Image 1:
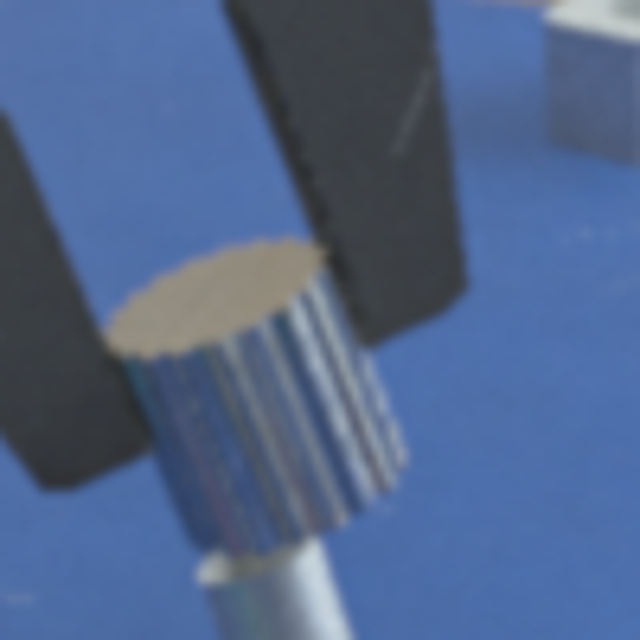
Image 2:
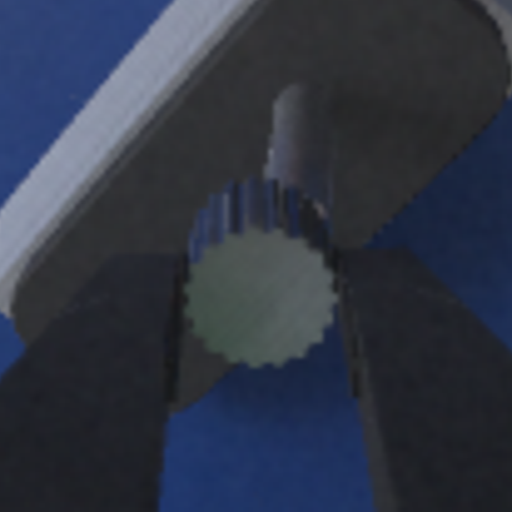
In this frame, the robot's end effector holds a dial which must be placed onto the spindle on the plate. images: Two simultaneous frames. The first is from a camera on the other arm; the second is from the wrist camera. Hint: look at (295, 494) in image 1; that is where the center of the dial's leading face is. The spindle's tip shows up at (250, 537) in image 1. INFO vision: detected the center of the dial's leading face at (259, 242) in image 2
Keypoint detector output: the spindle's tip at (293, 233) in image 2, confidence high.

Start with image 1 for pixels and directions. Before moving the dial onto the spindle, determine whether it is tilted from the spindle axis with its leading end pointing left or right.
Right
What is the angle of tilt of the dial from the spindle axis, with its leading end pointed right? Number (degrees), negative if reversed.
4
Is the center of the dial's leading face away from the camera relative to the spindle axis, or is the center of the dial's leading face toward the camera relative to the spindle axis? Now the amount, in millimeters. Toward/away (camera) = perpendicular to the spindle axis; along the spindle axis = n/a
1.0 mm away
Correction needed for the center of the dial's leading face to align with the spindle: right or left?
Left
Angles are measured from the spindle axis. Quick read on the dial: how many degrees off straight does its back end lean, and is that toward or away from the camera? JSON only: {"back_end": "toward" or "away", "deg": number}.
{"back_end": "toward", "deg": 10}
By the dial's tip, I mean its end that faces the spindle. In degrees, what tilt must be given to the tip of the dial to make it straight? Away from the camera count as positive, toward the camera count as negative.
-10°
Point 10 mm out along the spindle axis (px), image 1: (205, 405)
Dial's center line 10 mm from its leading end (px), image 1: (245, 372)
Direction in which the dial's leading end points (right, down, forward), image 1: [0.34, 0.84, 0.42]
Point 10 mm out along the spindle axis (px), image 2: (289, 278)
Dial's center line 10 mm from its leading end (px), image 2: (259, 276)
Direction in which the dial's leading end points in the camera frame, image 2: [-0.01, -0.34, 0.94]
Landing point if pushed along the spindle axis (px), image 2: (260, 234)
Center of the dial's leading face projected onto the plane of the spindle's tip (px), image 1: (302, 516)
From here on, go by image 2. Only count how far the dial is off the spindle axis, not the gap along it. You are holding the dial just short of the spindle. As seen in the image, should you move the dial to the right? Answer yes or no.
Yes
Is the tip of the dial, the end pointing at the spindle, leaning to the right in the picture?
No
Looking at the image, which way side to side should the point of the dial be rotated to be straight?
Right
